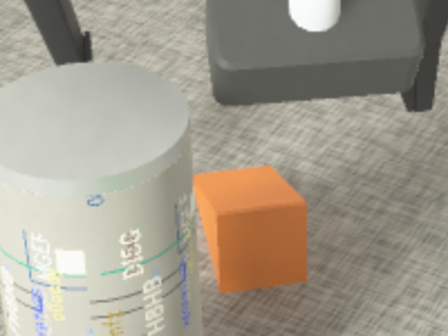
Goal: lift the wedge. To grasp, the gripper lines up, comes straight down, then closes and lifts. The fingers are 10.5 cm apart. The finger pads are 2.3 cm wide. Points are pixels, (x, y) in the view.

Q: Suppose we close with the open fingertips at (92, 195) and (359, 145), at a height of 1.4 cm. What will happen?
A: It slips out as the fingers close.
